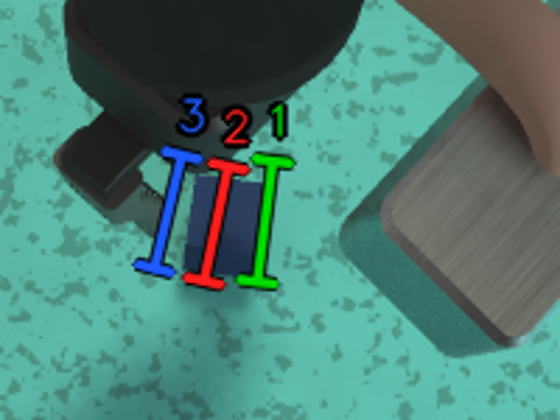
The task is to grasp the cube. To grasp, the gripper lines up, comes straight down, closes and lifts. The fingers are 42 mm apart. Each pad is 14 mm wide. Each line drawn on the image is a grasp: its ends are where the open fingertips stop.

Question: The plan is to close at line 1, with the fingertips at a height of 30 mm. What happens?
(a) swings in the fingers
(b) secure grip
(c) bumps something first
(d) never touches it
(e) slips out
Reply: d
